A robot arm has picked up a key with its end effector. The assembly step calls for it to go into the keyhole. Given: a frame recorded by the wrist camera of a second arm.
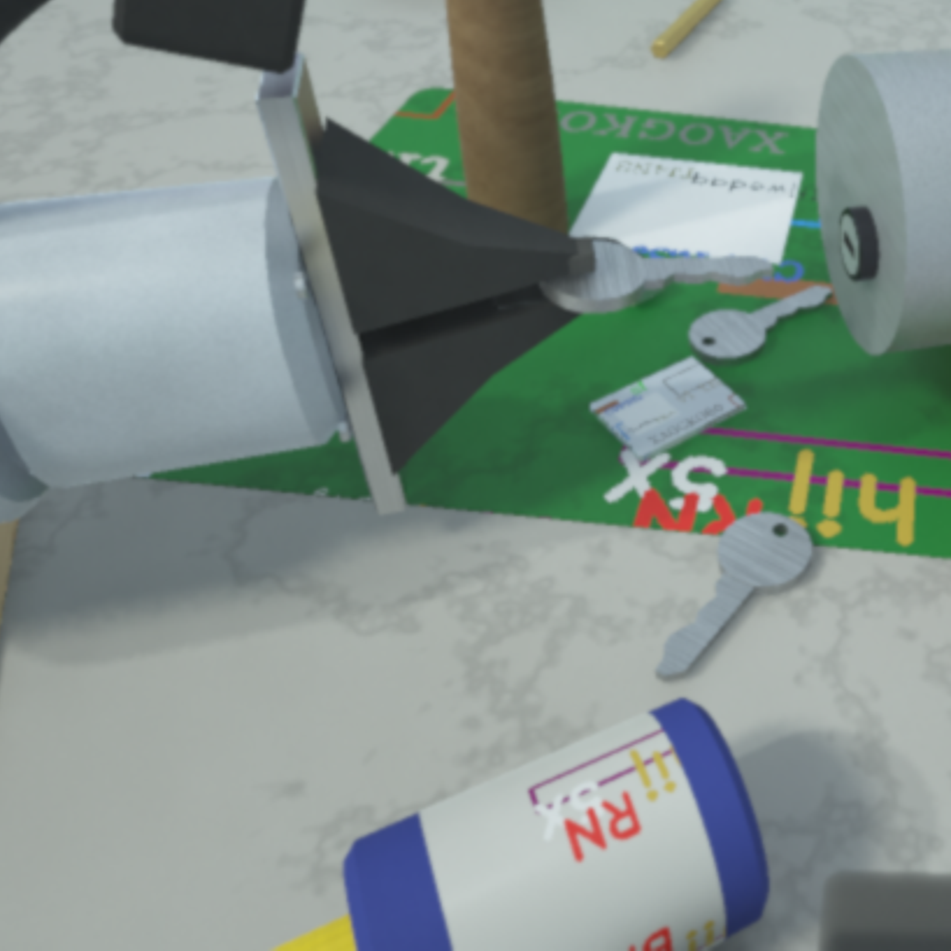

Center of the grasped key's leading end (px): (771, 269)
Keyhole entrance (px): (849, 244)
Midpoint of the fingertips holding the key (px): (596, 273)
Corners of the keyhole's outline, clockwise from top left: (844, 228), (855, 249), (854, 260), (843, 240)
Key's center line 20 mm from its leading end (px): (680, 272)
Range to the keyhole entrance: 25.5 cm
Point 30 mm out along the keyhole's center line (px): (719, 259)
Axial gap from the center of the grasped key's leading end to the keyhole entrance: 19.6 mm
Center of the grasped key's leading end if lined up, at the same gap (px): (765, 254)
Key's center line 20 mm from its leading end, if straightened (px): (679, 280)
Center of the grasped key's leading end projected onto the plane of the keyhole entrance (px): (856, 259)
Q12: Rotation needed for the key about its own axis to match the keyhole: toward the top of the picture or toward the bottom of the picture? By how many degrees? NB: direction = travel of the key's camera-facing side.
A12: Unclear from this view: somewhere between 6 degrees up and 24 degrees down. A closer look or another angle would help.
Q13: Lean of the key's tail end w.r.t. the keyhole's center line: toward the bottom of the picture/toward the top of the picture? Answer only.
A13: Up
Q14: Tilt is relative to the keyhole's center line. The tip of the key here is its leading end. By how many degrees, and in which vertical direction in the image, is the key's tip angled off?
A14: 5° down
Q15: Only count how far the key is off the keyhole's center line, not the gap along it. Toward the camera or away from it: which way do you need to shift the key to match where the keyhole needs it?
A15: Away
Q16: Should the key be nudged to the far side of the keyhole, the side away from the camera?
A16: Yes
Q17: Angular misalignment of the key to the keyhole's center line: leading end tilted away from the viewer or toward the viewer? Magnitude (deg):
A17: Away, 3 degrees
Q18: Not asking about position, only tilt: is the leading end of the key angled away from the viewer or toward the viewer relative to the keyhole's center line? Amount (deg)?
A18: Away, 3 degrees
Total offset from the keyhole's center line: 6.0 mm
